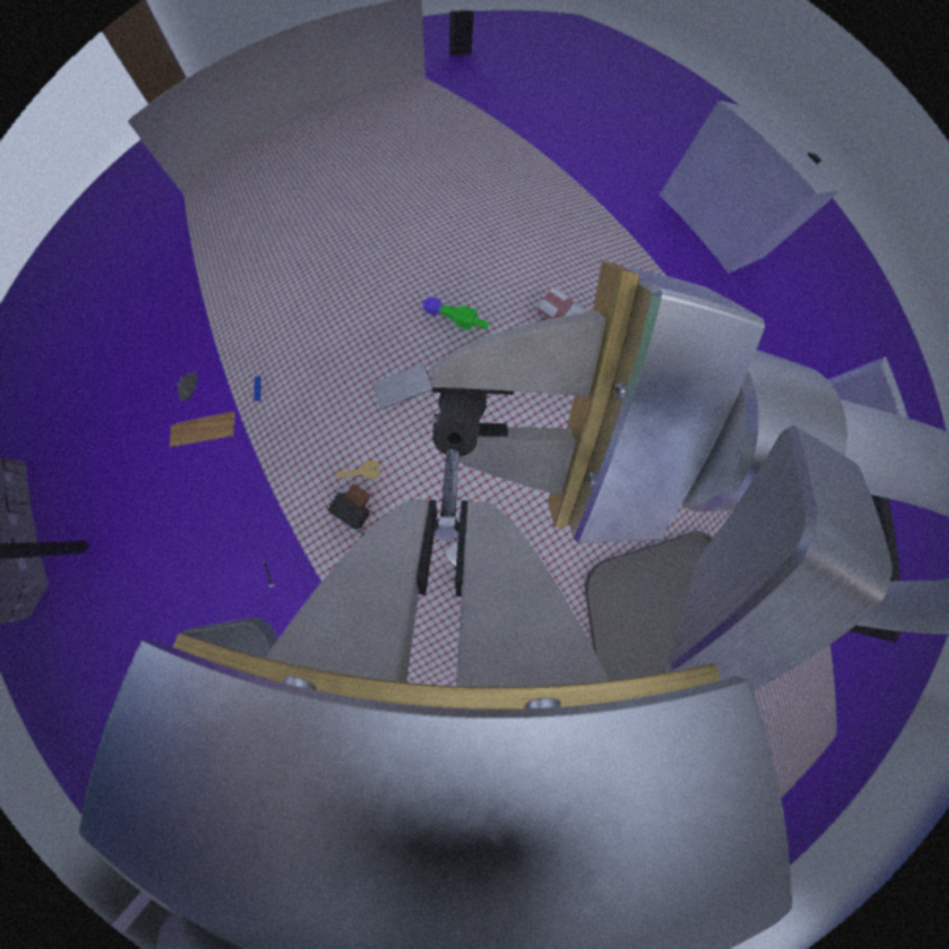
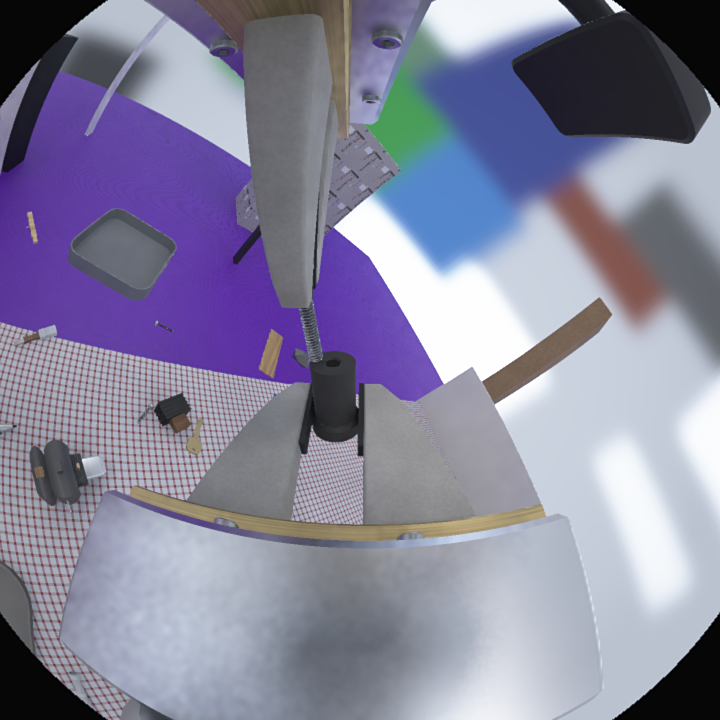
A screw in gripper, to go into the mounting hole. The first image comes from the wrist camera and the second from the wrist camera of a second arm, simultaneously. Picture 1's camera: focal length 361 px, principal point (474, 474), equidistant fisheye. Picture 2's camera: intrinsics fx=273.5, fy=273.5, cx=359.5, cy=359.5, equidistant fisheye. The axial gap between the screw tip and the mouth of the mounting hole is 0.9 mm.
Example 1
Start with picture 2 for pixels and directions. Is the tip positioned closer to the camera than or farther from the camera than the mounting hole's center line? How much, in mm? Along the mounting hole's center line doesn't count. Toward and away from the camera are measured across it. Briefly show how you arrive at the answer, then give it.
Picture 2: tip at (316, 358), mounting hole at (332, 362)
Picture 1: tip at (452, 453), mounting hole at (454, 439)
Let g be the gap along the axis, d the offset away from picture 2's camera, and s the offset to the right in picture 2
s ≈ -4.5 mm
In picture 2 it looks 1.3 mm out along the axis: 0.86 g + 0.52 d + 0.02 s = 1.3
In picture 1 it looks 0.3 mm across the axis (right is positive): -0.95 d - 0.3 s = 0.3
Solving: g = 0.9 mm, d = 1.1 mm
=> Farther, 1.1 mm
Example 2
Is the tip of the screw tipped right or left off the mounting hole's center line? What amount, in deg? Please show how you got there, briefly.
Tip at (316, 358)
10 mm back along its center line: (309, 326)
If it were straight, that would be at (313, 325)
The difference has a component of 3.5 px left
At about 3.85 px/mm, that's 3.5 / 3.85 = 0.9 mm
Its rear end leans asin(0.9 / 10) = 5° that way, so its tip points right
=> Right, 5°
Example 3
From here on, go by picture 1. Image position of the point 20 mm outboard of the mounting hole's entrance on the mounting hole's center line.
(444, 488)
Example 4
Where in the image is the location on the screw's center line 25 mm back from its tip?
(447, 524)
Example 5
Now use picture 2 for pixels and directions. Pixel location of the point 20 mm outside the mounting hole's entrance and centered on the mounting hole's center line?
(329, 292)
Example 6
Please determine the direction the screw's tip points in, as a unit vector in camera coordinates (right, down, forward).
[0.08, 0.82, 0.57]
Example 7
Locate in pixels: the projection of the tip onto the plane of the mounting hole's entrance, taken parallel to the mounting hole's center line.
(316, 361)
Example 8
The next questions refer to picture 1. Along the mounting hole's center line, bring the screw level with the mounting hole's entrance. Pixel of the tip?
(453, 451)
